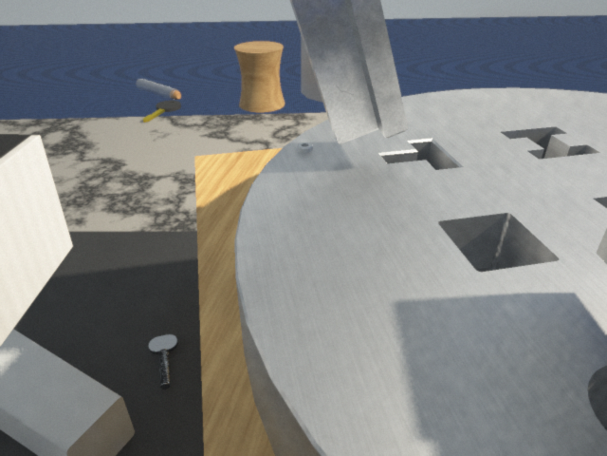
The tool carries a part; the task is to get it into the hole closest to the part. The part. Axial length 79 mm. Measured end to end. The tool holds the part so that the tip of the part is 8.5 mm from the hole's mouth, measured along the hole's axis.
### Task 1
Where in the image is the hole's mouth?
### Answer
[415, 155]
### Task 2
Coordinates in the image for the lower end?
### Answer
[367, 130]
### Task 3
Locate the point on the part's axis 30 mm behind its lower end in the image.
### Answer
[340, 34]
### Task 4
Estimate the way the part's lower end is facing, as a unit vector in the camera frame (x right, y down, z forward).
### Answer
[0.32, 0.75, 0.58]
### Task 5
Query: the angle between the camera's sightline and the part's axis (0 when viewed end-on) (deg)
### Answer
62.2 deg
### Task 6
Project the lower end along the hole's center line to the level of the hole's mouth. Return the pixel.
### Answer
[365, 156]
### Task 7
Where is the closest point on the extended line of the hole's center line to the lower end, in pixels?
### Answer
[418, 129]
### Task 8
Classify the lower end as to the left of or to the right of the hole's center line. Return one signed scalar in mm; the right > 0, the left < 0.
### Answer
-15
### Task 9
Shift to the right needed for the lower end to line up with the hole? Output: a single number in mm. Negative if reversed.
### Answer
15
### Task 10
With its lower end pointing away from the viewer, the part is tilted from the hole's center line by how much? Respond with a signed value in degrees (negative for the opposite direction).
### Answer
7.8
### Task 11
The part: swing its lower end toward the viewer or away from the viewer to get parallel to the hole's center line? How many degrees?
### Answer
toward, 7.8 deg
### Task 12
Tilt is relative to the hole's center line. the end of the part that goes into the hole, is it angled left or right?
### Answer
right
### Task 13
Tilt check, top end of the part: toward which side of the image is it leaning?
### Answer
Left
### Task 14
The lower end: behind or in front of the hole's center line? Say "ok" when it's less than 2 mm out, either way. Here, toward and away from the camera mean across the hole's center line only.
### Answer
in front
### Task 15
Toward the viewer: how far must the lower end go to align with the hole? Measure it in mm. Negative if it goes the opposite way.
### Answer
-4
